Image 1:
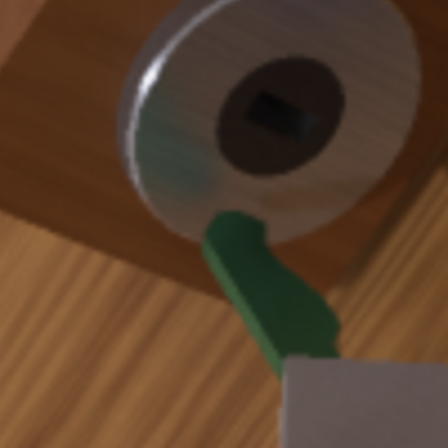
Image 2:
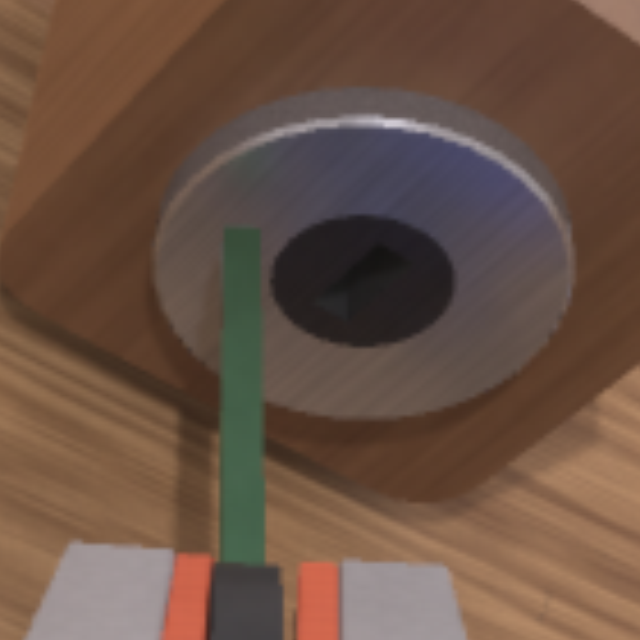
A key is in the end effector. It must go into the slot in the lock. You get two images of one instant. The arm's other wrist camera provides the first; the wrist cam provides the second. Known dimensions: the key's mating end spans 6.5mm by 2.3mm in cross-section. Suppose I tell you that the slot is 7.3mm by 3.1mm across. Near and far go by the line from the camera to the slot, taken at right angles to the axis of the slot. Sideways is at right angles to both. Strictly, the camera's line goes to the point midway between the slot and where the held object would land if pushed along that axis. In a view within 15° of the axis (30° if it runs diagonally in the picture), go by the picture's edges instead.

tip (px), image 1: [227, 221]
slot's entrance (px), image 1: [280, 117]
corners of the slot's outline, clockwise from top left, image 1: [260, 89], [319, 117], [300, 144], [241, 117]
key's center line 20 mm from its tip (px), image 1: [305, 343]
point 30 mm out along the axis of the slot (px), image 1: [437, 306]
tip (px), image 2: [240, 238]
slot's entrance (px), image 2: [362, 282]
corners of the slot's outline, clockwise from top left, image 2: [312, 302], [379, 242], [414, 263], [347, 321]
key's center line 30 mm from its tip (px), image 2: [241, 592]
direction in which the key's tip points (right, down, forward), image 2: [0.00, -0.52, 0.85]
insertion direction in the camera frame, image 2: [0.06, -0.58, 0.81]
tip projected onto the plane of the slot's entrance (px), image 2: [243, 211]
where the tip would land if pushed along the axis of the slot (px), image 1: [215, 205]

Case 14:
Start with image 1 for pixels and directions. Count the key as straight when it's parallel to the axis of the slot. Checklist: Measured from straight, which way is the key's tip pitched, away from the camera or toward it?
The tip is pitched 5° away from the camera.

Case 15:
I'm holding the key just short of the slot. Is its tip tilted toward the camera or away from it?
Away from the camera.

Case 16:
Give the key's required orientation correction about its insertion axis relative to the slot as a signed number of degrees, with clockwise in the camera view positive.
35°

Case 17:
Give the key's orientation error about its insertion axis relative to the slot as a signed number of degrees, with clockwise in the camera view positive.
-35°

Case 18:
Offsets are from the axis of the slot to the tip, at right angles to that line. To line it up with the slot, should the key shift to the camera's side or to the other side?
the camera's side

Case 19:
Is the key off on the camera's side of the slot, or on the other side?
the other side

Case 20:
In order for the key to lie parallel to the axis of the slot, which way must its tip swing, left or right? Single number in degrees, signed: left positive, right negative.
+2

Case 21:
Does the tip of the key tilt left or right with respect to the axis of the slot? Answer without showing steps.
right
